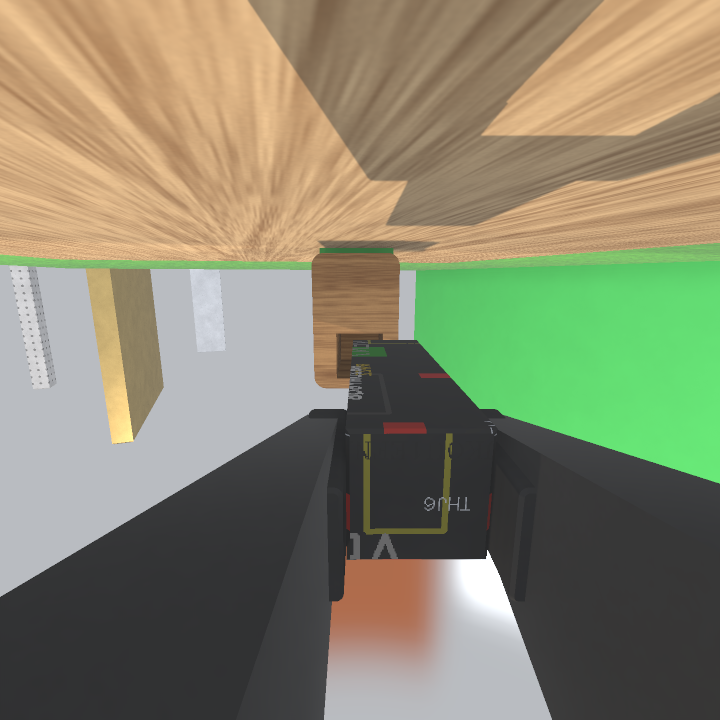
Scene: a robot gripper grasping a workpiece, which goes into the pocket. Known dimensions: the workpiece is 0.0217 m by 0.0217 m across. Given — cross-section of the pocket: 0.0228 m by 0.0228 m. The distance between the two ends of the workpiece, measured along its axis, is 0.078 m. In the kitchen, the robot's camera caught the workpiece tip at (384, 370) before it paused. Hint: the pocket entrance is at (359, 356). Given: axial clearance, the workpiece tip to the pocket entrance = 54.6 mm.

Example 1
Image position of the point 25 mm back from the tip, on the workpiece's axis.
(390, 391)
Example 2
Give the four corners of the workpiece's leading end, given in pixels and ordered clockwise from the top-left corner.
(354, 341), (414, 341), (413, 398), (355, 398)
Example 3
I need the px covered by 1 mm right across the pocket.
2.0
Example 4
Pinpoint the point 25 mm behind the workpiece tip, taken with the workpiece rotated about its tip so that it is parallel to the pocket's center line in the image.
(389, 391)
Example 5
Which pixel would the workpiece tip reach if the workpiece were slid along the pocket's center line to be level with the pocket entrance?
(377, 343)
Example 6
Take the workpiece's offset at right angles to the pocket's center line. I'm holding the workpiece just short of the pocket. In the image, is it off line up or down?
up
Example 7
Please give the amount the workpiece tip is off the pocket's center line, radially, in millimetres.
10.8
